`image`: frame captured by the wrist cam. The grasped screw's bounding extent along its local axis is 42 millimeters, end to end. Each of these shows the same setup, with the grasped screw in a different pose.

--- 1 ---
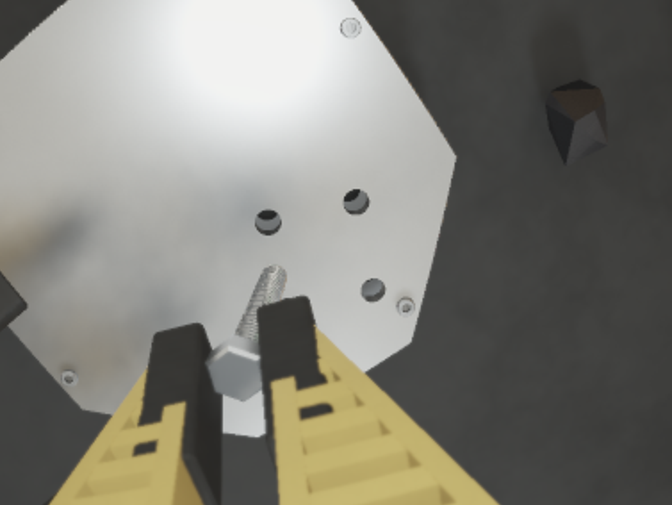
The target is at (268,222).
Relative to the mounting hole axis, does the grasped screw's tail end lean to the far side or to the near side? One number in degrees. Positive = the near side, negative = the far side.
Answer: -2
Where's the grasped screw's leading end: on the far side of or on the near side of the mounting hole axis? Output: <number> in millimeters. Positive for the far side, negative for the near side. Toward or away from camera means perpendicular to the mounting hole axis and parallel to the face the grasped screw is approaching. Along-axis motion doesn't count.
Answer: 6.4
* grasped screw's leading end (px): (274,276)
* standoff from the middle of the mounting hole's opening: 21.2 mm

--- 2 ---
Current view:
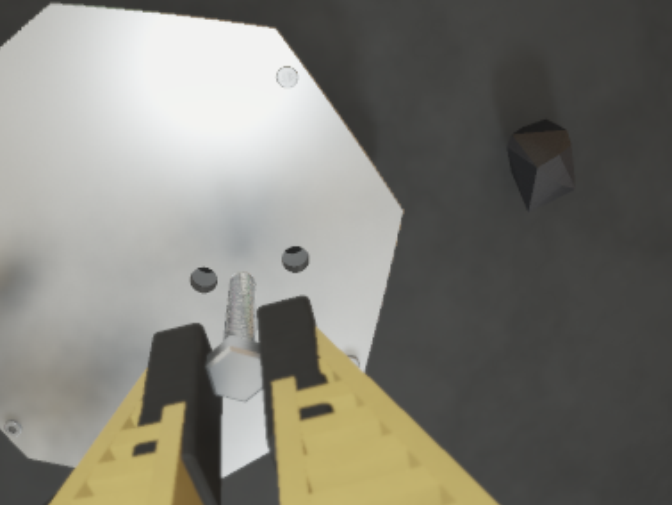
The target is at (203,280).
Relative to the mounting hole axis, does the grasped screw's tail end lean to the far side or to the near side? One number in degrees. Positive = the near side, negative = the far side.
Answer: 0
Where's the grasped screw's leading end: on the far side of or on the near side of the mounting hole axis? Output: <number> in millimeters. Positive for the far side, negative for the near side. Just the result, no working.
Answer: -4.6
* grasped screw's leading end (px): (242,283)
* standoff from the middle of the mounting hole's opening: 10.8 mm

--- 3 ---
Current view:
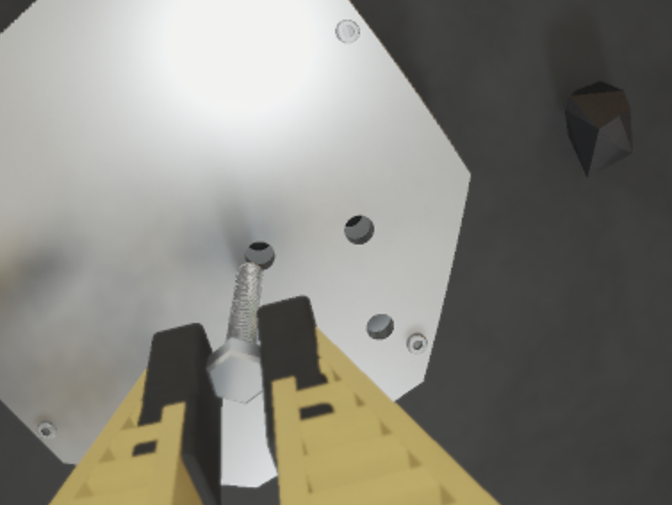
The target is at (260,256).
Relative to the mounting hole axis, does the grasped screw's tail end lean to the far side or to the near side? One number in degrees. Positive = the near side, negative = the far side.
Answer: -4
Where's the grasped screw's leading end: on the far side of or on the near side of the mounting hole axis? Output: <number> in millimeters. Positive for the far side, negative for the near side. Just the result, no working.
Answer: 3.9
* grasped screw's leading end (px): (250,274)
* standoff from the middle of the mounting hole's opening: 0.4 mm

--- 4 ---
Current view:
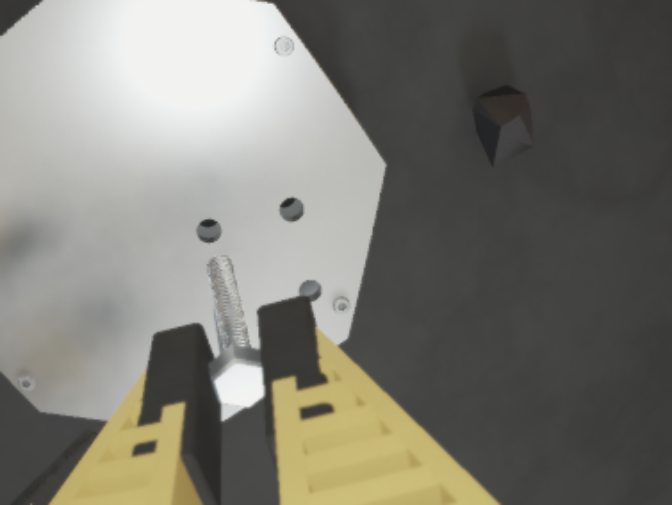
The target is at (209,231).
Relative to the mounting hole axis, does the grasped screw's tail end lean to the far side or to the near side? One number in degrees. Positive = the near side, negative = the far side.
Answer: -8
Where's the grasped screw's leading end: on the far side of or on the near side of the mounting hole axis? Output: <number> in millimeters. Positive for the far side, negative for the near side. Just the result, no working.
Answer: -1.2
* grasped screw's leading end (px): (219,265)
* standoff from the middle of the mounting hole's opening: 29.9 mm

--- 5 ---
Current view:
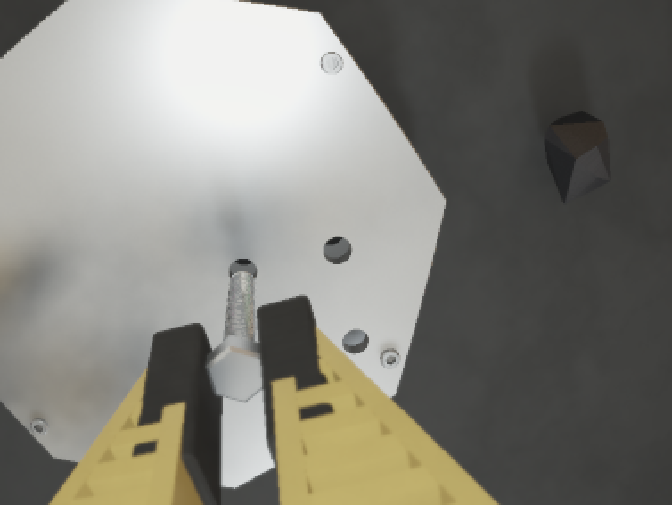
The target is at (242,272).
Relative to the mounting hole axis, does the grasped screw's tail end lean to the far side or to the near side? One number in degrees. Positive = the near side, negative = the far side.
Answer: 0
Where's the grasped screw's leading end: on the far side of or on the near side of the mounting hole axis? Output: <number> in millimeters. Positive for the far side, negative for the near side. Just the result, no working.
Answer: 0.0
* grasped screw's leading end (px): (242,283)
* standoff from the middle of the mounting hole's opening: 7.5 mm

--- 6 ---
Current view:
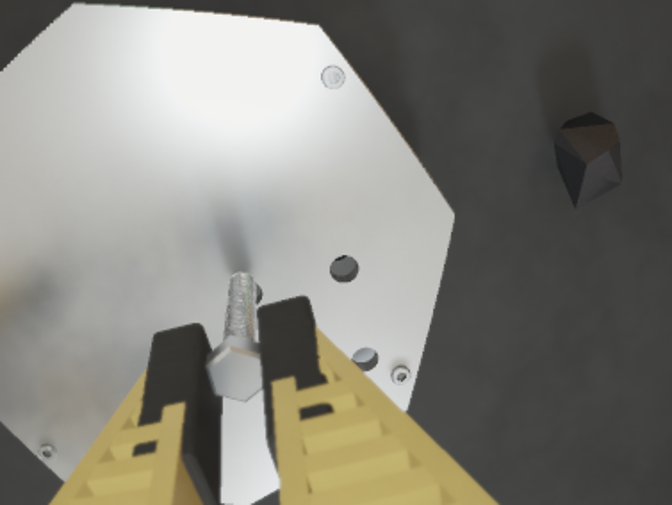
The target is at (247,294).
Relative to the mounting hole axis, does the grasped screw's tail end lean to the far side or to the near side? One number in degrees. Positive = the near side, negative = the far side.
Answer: 1
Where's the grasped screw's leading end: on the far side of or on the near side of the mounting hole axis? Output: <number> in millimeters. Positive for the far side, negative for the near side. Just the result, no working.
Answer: -3.5
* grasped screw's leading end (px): (242,283)
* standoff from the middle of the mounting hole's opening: 2.1 mm

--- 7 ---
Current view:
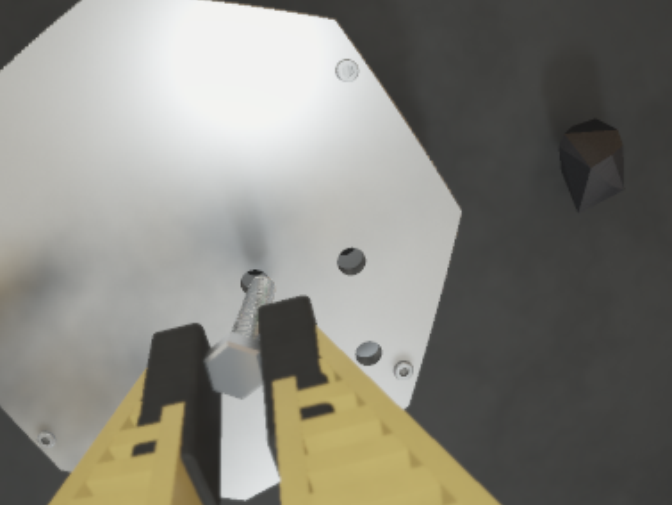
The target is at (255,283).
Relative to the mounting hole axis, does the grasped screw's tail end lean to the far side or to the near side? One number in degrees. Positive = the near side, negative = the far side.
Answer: 2
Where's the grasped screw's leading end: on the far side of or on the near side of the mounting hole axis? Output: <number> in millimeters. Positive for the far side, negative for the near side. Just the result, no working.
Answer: -0.5
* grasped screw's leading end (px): (262,287)
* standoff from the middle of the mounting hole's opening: 4.2 mm

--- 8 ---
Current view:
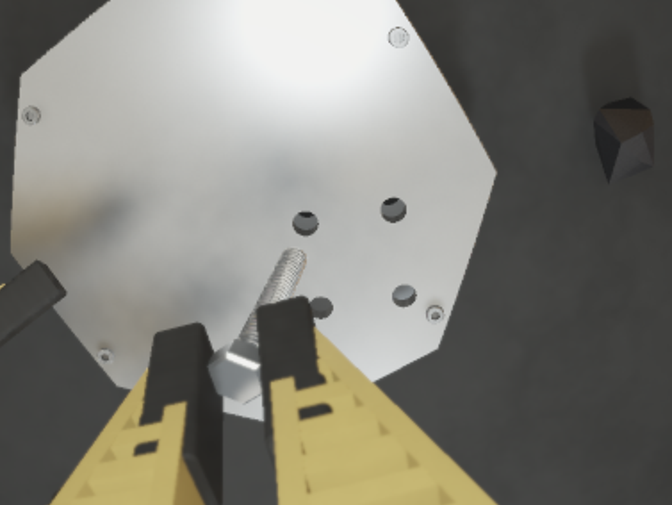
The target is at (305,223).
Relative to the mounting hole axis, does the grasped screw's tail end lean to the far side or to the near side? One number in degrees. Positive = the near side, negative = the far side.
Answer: -8
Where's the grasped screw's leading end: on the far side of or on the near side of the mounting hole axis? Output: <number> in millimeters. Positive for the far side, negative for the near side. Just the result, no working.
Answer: -0.9
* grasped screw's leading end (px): (294,257)
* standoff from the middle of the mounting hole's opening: 25.2 mm
